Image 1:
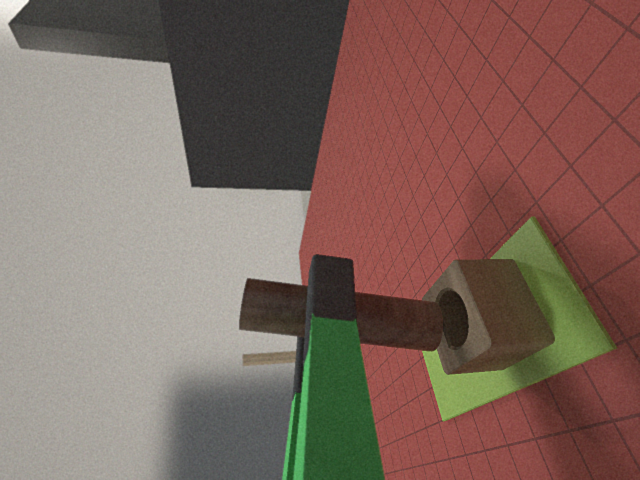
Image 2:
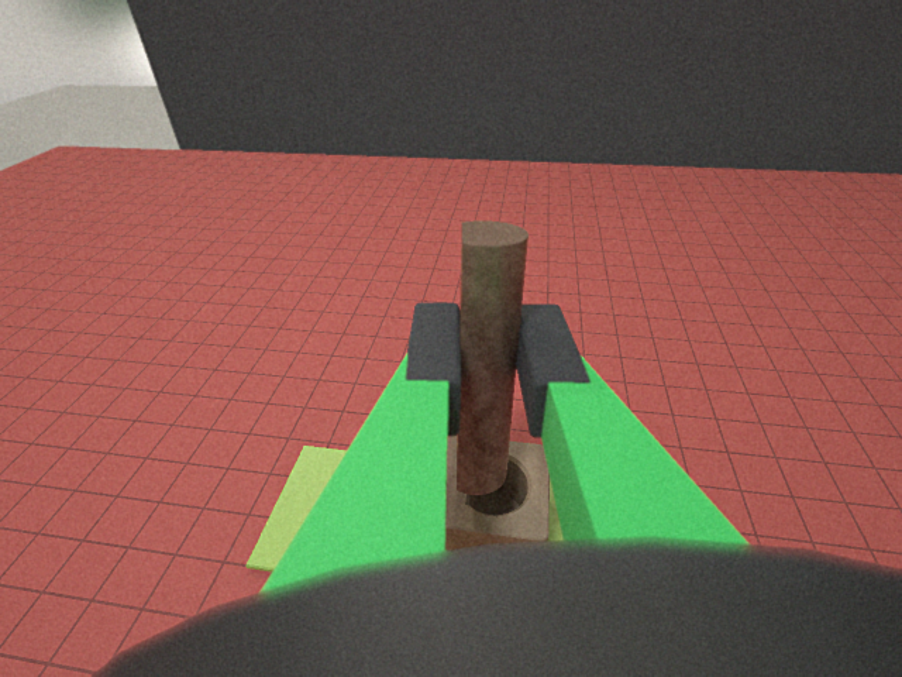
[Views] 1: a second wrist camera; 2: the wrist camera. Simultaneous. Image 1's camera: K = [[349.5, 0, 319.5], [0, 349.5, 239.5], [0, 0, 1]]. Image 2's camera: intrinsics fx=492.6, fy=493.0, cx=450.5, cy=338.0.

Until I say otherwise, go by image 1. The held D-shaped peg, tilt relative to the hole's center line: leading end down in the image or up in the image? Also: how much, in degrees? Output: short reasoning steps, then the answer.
Leading end at [431, 326]
50 mm back along its center line: [294, 309]
If it were straight, that would be at [294, 333]
The difference has a component of 24.0 px up in the image
At about 3.02 px/mm, that's 24.0 / 3.02 = 7.9 mm
Its tail end leans asin(7.9 / 50) = 9° that way, so its leading end points down in the image
=> down, 9°
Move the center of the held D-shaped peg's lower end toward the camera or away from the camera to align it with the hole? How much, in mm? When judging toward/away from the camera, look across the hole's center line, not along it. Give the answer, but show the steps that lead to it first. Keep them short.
Image 1: leading end at [431, 326], hole at [449, 318]
Image 2: leading end at [474, 470], hole at [493, 481]
Let g be the gap along the axis, d the offset away from image 1's camera, and s the offset downward in image 1
s ≈ 2.5 mm
In image 1 it looks 6.6 mm out along the axis: 0.85 g + 0.52 d - 0.01 s = 6.6
In image 2 it looks -5.3 mm across the axis (right is positive): -0.91 d - 0.41 s = -5.3
Solving: g = 4.9 mm, d = 4.7 mm
=> toward, 4.7 mm
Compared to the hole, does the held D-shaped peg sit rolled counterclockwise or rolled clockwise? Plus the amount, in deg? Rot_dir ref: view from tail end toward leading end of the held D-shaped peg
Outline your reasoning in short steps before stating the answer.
Across its leading end, its midline runs from [426, 306] to [436, 348]
Matched to the hole, that would run from [428, 304] to [435, 350]
So it's rolled about 9° counterclockwise
=> counterclockwise, 9°
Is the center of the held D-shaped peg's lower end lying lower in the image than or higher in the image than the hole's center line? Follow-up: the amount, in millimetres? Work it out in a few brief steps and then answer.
Leading end at [431, 326], hole at [449, 318]
Gap along the axis ≈ 4.8 mm
Pushed straight in, it lands at [443, 325]
Its miss has a component of 7.1 px down in the image
Scale that way ≈ 2.89 px/mm
Offset = 7.1 / 2.89 = 2.5 mm
=> lower, 2.5 mm
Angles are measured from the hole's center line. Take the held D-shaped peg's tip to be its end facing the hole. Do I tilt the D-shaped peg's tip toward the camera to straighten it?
No.
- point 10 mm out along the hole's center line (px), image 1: [423, 319]
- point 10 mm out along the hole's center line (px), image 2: [494, 459]
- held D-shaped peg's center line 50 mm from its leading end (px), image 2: [482, 307]
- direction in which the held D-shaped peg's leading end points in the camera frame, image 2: [-0.01, 0.87, 0.49]
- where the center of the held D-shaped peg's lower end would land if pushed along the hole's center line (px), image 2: [474, 481]
